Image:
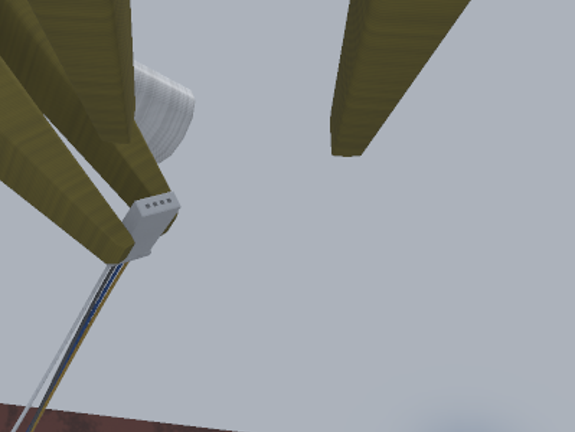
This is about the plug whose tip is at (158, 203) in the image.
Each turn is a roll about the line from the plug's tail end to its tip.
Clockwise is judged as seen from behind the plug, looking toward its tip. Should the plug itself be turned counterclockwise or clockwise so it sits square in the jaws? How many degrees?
clockwise, 15°
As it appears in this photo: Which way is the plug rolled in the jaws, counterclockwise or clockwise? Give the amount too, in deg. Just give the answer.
clockwise, 15°
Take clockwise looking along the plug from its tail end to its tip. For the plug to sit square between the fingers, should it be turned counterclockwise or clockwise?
clockwise
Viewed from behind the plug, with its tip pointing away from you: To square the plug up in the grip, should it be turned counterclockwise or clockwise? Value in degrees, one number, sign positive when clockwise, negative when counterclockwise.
15
